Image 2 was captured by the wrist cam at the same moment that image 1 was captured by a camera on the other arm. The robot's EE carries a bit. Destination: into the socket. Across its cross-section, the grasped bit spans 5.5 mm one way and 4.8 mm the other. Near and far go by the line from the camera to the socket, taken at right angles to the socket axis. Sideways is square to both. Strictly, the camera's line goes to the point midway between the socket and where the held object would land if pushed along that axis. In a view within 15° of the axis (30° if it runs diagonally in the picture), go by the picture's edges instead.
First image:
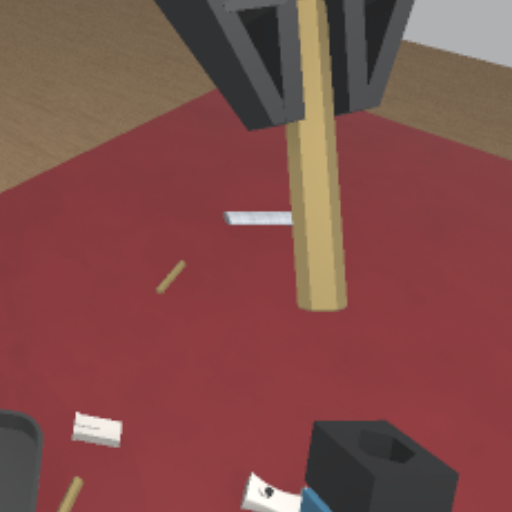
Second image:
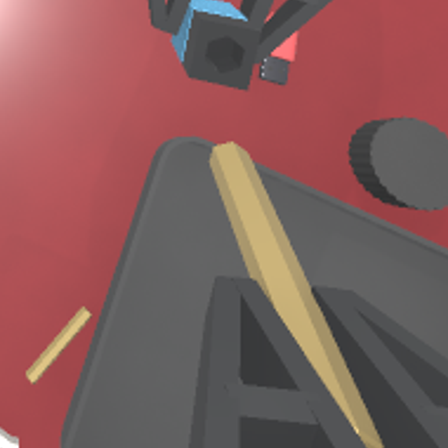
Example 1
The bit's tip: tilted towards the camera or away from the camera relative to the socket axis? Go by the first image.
towards

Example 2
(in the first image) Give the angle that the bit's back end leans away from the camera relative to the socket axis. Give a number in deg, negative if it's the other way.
6

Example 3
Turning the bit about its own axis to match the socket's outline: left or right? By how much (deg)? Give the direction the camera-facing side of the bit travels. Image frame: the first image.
left, 2 deg

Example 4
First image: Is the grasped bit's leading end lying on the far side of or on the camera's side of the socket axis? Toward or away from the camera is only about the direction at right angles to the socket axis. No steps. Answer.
far side

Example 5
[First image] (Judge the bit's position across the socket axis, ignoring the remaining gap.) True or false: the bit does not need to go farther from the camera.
True

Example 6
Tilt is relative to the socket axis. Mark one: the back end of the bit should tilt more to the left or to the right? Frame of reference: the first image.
right

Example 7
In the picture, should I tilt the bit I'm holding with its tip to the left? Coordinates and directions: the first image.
Yes

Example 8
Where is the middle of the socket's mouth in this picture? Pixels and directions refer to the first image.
(381, 445)

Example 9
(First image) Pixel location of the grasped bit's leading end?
(322, 308)

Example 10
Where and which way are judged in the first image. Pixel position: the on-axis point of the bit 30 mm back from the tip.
(306, 70)

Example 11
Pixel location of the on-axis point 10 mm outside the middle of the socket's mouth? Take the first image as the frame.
(396, 358)

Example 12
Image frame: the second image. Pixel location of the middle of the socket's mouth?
(224, 54)

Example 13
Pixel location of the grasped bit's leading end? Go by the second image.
(227, 156)

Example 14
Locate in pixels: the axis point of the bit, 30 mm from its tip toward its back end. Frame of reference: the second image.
(309, 356)

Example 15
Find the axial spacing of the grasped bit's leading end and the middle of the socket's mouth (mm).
11.2 mm

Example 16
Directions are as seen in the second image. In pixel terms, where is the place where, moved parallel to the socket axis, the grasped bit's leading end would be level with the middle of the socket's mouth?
(212, 125)

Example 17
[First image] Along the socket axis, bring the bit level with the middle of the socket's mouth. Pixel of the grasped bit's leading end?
(309, 391)

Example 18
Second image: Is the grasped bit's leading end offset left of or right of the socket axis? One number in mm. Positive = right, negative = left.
-7.3

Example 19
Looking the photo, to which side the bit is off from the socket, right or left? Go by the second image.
Left
